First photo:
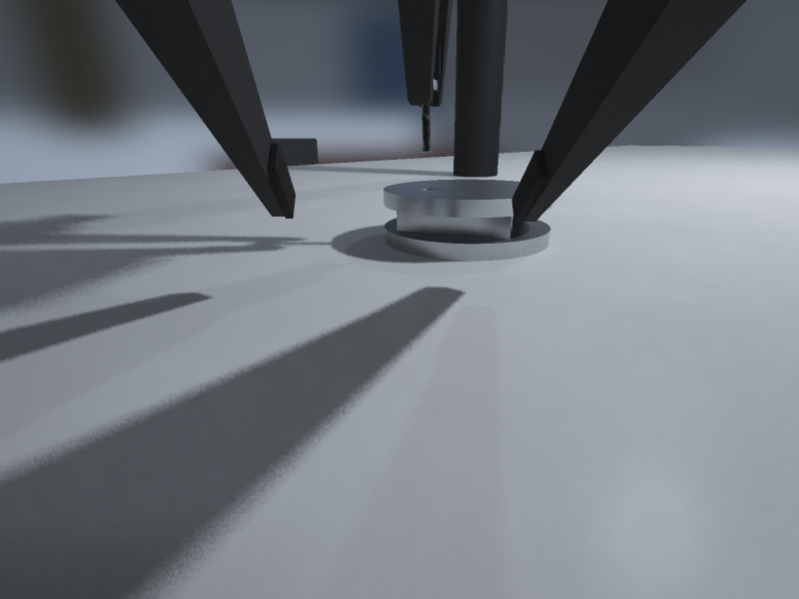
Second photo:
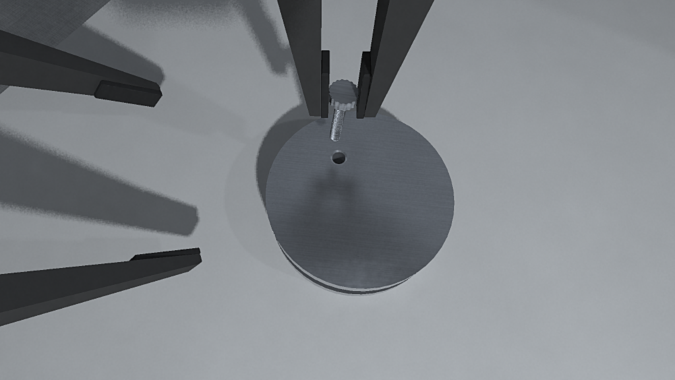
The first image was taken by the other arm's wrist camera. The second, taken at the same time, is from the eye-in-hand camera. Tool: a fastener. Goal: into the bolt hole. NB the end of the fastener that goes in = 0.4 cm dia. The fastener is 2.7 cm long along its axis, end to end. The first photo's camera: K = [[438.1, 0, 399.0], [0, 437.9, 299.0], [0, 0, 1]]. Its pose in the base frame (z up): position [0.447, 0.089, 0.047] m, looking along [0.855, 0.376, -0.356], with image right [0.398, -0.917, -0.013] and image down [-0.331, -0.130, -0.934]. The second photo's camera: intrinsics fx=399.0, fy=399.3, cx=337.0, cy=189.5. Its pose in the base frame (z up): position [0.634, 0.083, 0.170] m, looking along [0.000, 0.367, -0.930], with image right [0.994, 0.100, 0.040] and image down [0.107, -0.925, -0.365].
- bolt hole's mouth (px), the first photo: [429, 189]
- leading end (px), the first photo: [426, 152]
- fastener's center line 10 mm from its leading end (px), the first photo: [426, 126]
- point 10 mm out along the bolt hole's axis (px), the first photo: [429, 165]
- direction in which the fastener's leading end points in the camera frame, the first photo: [0.02, 0.96, 0.28]
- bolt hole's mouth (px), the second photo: [338, 157]
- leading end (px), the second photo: [334, 136]
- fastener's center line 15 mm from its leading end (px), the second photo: [339, 113]
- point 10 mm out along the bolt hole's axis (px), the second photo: [339, 145]
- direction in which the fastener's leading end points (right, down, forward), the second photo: [-0.12, 0.40, 0.91]
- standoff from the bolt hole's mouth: 15.5 mm
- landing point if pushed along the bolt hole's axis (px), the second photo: [333, 155]
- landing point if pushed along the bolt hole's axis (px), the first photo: [425, 189]
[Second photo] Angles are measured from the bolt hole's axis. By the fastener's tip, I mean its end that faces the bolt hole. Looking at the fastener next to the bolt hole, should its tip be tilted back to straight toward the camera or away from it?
Its tip should be tilted back away from the camera.
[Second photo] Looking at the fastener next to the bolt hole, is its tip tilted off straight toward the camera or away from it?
Its tip is tilted off toward the camera.
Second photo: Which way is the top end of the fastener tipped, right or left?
It's tipped right.
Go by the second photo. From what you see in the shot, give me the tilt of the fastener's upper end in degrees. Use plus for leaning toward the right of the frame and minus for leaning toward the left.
4°
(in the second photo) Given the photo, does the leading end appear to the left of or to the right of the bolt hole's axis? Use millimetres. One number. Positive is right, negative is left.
-2.3
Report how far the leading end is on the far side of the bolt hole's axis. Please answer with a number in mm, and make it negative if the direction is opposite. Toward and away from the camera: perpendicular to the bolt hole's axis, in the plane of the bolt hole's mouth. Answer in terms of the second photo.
+0.7
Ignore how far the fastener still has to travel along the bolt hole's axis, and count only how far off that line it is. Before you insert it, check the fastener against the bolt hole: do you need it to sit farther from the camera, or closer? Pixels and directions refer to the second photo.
Closer
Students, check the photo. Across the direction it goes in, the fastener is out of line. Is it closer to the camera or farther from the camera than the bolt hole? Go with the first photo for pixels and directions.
Closer
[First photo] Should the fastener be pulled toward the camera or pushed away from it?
pushed
